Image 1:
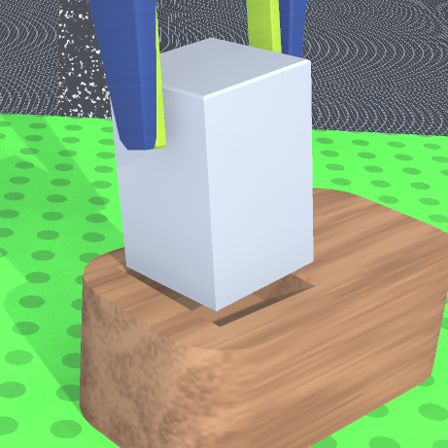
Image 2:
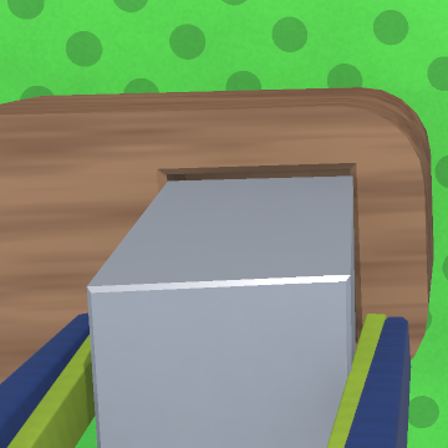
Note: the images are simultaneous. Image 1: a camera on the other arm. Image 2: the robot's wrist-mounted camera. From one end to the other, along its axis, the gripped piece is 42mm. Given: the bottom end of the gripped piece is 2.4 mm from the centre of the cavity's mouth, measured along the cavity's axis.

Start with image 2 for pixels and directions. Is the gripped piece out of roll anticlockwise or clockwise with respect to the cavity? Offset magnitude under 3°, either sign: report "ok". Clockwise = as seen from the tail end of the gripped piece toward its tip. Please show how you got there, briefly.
Across its tip, its midline runs from (176, 266) to (350, 259)
Matched to the cavity, that would run from (176, 268) to (350, 257)
So it's rolled about 2° clockwise
Answer: ok
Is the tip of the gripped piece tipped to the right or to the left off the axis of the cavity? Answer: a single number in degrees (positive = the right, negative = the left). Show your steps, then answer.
Tip at (264, 262)
30 mm back along its center line: (239, 351)
If it were straight, that would be at (211, 334)
The difference has a component of 27.4 px to the right
At about 8.6 px/mm, that's 27.4 / 8.6 = 3.2 mm
Its tail end leans asin(3.2 / 30) = 6° that way, so its tip points to the left
Answer: -6
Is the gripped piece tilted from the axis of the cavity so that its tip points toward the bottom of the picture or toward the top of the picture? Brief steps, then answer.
Tip at (264, 262)
30 mm back along its center line: (239, 351)
If it were straight, that would be at (211, 334)
The difference has a component of 18.1 px toward the bottom of the picture
At about 8.21 px/mm, that's 18.1 / 8.21 = 2.2 mm
Its tail end leans asin(2.2 / 30) = 4° that way, so its tip points toward the top of the picture
Answer: up
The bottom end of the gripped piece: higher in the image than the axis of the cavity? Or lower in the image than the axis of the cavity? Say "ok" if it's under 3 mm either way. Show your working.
Tip at (264, 262), cavity at (261, 262)
Gap along the axis ≈ 2.4 mm
Pushed straight in, it lands at (268, 258)
Its miss has a component of 3.5 px toward the top of the picture
Scale that way ≈ 6.4 px/mm
Offset = 3.5 / 6.4 = 0.5 mm
Answer: ok
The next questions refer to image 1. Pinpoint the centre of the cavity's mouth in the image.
(219, 274)
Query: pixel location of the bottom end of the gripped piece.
(219, 266)
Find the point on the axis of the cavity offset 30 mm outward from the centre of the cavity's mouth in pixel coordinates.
(232, 134)
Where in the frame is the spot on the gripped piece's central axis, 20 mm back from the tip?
(213, 174)
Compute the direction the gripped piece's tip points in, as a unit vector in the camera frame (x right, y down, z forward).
[0.08, 0.90, 0.43]
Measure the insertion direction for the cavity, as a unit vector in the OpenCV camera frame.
[-0.05, 0.91, 0.42]
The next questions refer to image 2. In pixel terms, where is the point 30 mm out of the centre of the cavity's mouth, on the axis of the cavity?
(208, 331)
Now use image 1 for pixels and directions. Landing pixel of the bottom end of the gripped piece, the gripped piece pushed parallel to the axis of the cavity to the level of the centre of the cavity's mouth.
(218, 276)
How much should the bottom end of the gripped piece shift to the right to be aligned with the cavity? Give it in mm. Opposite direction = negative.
0.3
